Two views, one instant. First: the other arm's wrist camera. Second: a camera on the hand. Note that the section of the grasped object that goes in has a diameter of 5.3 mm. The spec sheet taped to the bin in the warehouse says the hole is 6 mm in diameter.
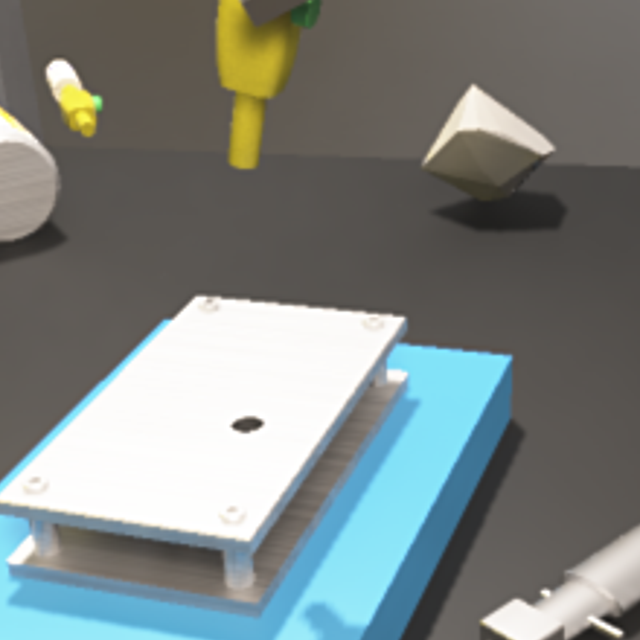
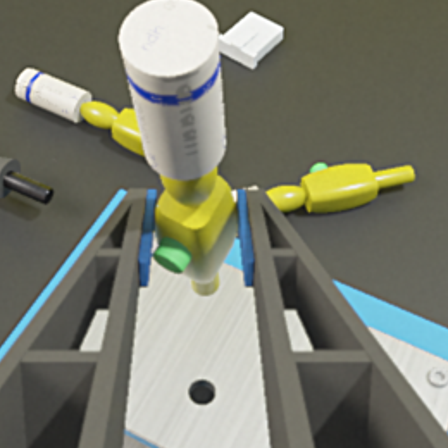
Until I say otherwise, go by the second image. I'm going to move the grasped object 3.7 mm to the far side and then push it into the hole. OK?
Not yet. Swing the grasped object's top 3 degrees right and 11 degrees to the far side, pivoting on its tip. Then make that move, and guide it straight in.
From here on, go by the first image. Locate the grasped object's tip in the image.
(243, 163)
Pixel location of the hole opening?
(247, 424)
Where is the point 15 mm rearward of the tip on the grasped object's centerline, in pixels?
(253, 76)
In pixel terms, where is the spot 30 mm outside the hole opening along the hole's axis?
(232, 276)
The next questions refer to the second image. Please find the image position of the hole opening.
(202, 392)
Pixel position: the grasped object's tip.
(205, 283)
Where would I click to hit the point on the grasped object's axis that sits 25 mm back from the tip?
(196, 224)
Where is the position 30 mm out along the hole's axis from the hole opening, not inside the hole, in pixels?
(202, 322)
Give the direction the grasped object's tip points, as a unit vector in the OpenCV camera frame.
[0.06, 0.54, 0.84]
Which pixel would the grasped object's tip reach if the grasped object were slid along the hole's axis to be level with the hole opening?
(203, 407)
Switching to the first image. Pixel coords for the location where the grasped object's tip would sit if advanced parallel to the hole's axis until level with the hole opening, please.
(267, 421)
